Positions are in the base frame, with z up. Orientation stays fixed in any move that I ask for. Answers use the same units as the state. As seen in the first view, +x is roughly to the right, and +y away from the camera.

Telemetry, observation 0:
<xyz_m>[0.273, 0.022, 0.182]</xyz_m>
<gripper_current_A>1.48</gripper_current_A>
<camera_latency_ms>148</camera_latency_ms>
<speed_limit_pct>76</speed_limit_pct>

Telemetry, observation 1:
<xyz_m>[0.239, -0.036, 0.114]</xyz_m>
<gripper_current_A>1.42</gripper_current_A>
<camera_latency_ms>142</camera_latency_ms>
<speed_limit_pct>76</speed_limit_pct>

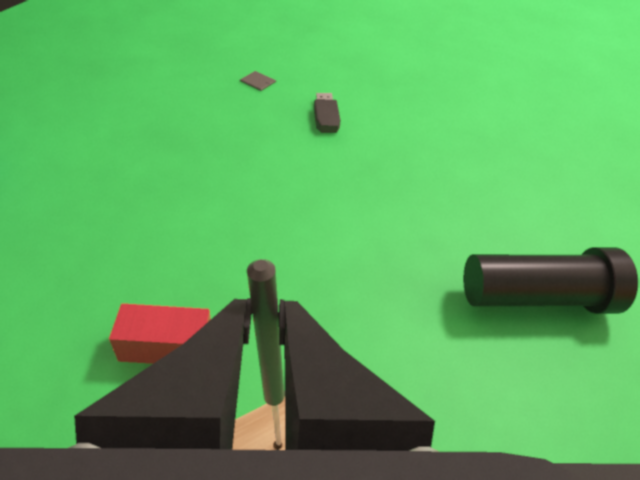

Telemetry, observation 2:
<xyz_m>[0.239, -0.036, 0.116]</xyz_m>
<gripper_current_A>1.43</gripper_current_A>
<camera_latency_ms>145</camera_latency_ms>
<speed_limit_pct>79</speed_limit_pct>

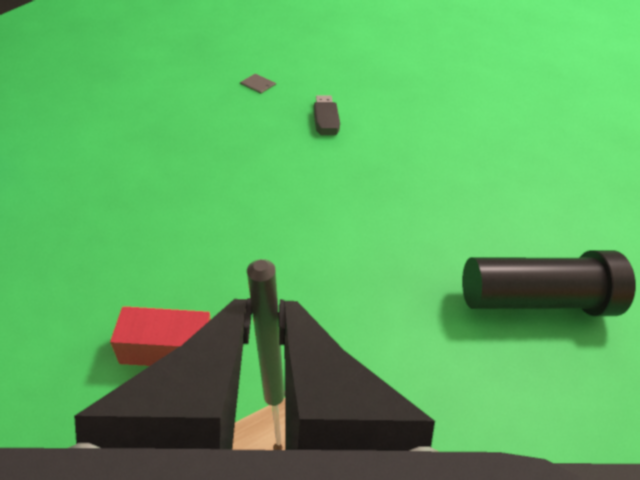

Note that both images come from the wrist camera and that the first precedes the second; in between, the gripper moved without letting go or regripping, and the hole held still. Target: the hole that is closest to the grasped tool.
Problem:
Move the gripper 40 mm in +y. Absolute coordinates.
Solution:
[0.239, 0.004, 0.116]
